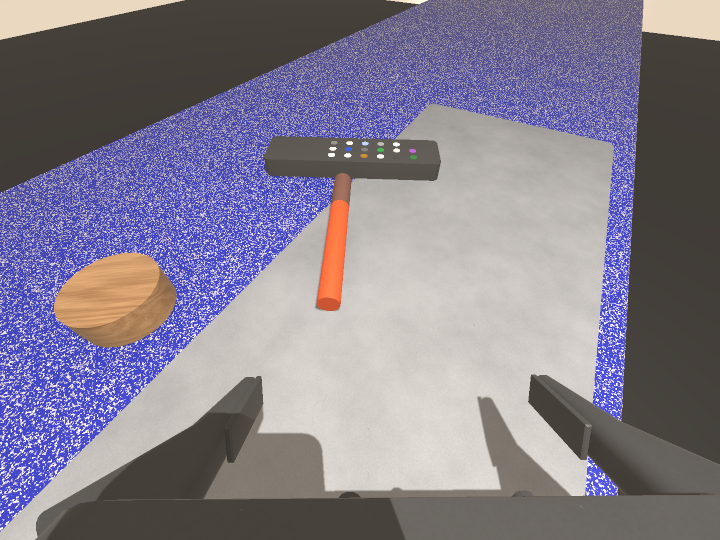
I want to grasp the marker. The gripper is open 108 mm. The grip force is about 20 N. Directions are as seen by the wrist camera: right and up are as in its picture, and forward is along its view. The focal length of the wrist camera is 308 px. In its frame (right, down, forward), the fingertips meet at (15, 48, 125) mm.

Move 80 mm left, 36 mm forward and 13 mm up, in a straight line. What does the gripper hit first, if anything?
Nothing
